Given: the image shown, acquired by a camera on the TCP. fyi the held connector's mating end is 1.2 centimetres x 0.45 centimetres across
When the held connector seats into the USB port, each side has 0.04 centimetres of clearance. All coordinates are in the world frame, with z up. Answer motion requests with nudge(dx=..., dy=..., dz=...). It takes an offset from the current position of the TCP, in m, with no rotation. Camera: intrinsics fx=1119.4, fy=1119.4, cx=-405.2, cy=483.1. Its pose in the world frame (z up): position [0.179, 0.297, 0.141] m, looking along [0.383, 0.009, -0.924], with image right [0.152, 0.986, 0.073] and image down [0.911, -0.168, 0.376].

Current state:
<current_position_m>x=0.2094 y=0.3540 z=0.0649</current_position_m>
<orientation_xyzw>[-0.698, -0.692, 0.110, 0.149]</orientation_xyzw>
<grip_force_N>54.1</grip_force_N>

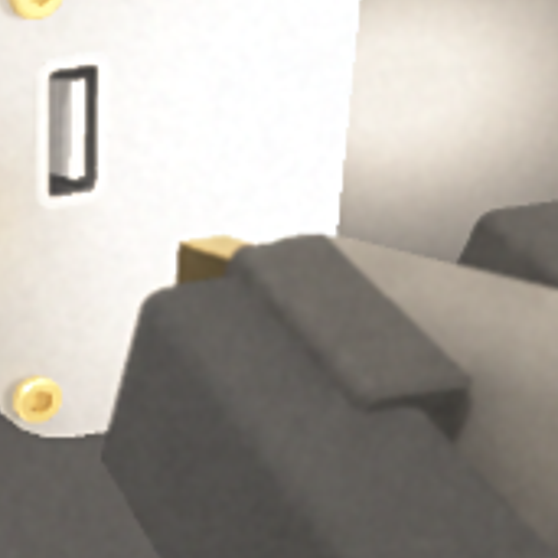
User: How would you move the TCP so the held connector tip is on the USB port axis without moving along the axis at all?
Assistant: nudge(dx=-0.0133, dy=-0.0013, dz=0.0000)
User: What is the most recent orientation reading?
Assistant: [-0.698, -0.692, 0.110, 0.149]
